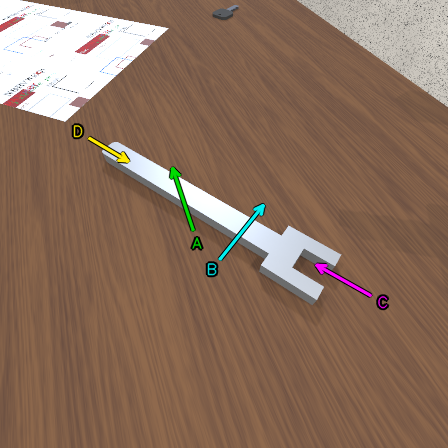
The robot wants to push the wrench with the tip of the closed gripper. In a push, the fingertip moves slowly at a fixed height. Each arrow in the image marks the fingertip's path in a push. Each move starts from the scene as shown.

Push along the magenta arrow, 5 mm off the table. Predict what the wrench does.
It slides along with almost no turn.

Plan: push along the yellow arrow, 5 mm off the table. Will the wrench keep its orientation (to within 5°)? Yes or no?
Yes
